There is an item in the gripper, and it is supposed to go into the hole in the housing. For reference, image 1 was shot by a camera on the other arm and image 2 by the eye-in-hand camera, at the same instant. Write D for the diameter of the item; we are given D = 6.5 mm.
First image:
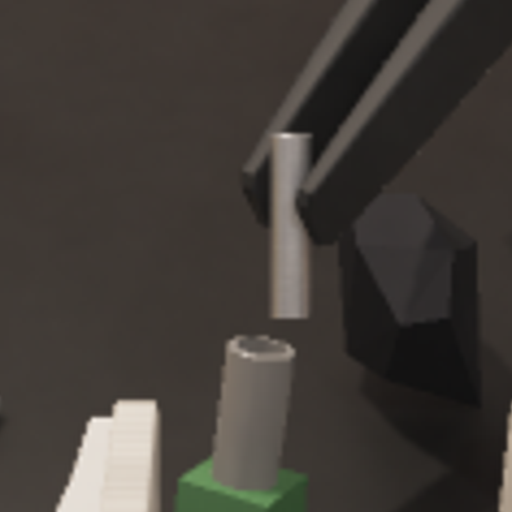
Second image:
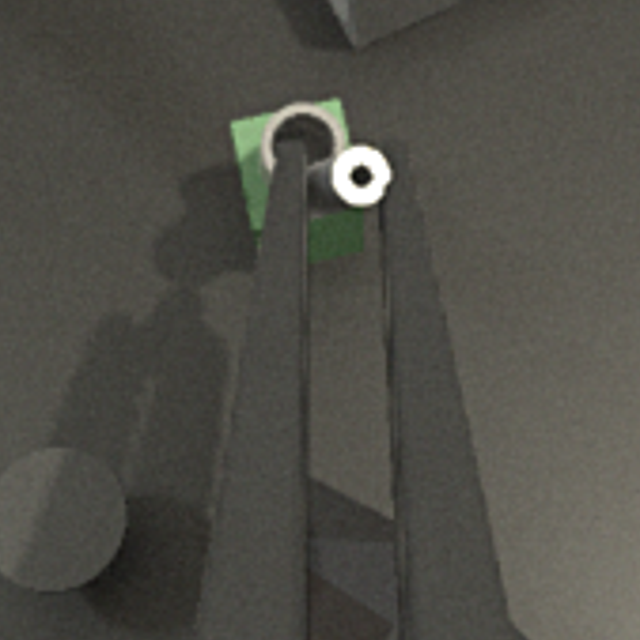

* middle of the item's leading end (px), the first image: x=290, y=316
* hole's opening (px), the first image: x=261, y=346
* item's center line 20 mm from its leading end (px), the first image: x=290, y=198
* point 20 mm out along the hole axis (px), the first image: x=277, y=229
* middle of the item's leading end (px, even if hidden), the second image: x=305, y=196
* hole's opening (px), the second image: x=303, y=145
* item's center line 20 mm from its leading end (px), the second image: x=340, y=183
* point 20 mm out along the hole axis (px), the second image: x=309, y=125
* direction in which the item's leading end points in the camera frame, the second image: [-0.22, 0.08, 0.97]
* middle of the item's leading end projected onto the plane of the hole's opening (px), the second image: x=304, y=198
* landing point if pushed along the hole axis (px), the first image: x=286, y=339

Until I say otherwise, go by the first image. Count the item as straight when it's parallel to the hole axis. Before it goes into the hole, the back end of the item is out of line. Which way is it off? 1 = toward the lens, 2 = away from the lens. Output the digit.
2

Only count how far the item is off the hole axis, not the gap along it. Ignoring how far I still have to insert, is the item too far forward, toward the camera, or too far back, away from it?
It's too far back.

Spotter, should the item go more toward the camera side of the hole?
Yes

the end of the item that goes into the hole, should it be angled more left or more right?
left

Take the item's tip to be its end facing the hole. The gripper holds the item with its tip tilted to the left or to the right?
The tip is tilted to the right.

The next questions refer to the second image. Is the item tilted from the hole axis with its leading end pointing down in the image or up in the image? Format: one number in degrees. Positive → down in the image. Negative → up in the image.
-1
